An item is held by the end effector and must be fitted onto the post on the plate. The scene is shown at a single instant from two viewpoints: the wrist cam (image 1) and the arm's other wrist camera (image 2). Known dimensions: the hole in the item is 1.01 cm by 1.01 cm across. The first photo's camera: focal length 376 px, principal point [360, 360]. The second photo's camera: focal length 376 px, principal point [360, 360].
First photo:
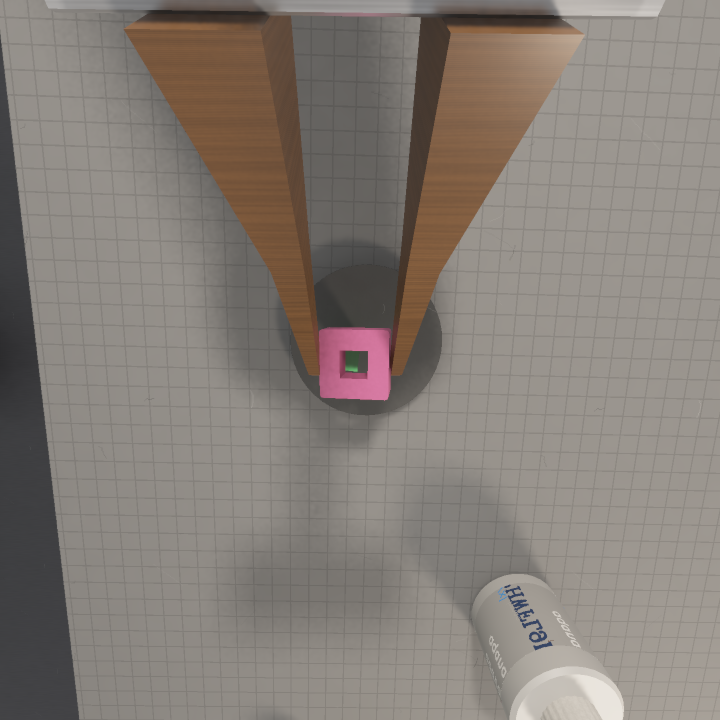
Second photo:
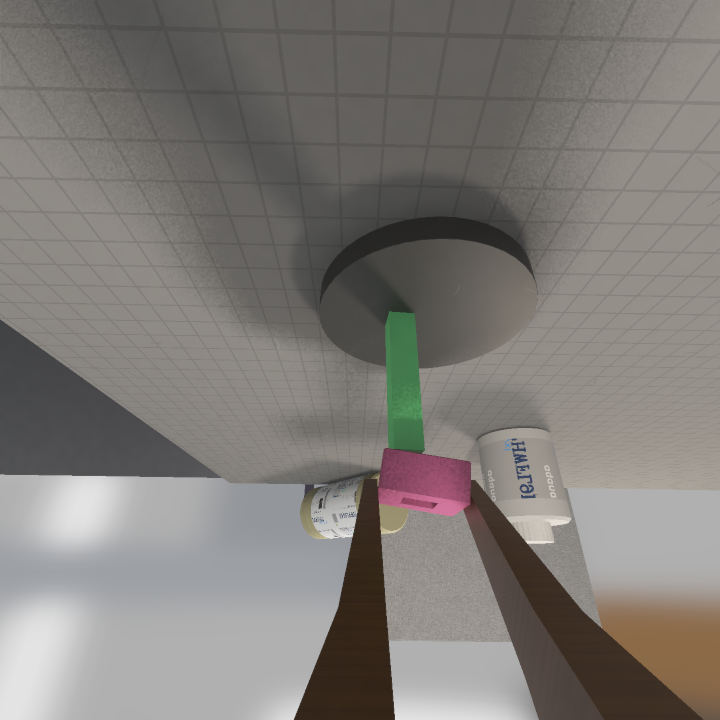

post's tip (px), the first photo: [346, 358]
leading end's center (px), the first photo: [358, 360]
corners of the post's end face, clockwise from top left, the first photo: [335, 345], [359, 347], [357, 371], [333, 369]
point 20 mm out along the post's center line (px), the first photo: [345, 367]
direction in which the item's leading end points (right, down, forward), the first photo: [0.14, -0.15, 0.98]
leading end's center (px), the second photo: [421, 465]
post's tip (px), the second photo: [406, 453]
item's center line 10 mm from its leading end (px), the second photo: [418, 498]
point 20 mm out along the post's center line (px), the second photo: [409, 522]
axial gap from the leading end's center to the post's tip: 3.6 mm
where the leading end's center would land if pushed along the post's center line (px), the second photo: [420, 454]
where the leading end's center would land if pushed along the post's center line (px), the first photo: [358, 358]

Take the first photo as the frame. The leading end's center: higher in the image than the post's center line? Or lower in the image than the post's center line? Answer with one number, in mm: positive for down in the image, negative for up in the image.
0.1

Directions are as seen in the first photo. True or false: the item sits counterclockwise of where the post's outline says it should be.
True.

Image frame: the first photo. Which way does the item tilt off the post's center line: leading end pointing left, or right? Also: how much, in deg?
9 degrees right

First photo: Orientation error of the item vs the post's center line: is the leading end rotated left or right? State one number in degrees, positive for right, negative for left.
9

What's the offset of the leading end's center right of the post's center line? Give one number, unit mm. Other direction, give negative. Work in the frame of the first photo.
4.6

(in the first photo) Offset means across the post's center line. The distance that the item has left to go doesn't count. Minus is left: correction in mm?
-4.6 mm

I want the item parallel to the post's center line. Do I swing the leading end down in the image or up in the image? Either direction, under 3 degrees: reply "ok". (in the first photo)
ok

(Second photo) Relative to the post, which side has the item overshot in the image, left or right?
Right
